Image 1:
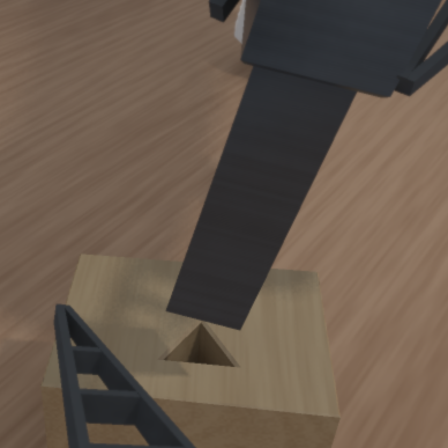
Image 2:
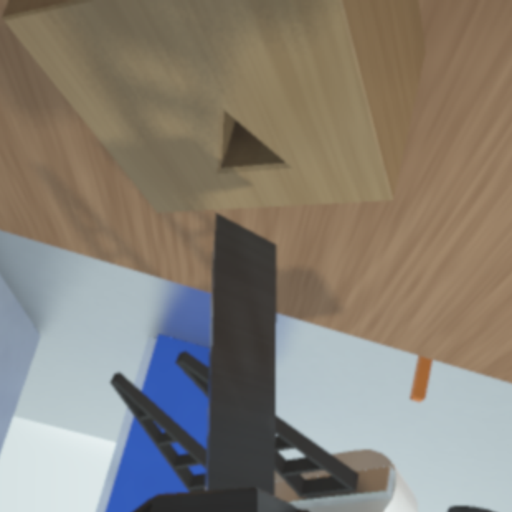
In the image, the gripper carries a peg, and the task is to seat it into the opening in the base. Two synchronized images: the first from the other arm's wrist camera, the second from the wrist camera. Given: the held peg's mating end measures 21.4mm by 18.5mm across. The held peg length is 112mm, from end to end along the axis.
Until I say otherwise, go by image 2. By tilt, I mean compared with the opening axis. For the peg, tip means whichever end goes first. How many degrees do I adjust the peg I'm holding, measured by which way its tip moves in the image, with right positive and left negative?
13°
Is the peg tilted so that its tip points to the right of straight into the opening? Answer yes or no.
no
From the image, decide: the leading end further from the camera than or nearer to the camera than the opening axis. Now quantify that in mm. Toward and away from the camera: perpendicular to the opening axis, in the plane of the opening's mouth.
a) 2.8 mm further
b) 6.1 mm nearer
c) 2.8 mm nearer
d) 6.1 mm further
d
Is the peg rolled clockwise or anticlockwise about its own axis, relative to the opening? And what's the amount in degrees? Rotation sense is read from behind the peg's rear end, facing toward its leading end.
2 degrees clockwise
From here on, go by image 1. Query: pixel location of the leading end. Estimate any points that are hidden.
[204, 305]
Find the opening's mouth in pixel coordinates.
[199, 346]
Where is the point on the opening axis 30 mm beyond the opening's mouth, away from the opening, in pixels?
[207, 271]
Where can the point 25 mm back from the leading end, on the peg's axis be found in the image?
[231, 240]
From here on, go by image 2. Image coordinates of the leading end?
[235, 239]
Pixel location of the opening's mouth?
[243, 151]
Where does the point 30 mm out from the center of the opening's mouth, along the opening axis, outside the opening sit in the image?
[217, 241]
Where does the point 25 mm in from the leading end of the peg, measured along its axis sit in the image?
[233, 318]
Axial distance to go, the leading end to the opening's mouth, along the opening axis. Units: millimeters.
23.5 mm
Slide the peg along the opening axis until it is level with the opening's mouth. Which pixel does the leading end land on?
[254, 171]
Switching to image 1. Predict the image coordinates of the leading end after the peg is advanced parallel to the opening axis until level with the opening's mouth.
[198, 364]
